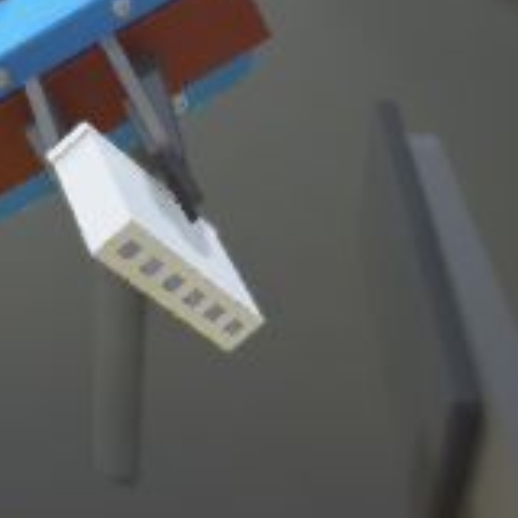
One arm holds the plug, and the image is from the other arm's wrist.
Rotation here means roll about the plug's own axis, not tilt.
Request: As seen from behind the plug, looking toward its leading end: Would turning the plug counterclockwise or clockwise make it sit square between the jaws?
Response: Counterclockwise
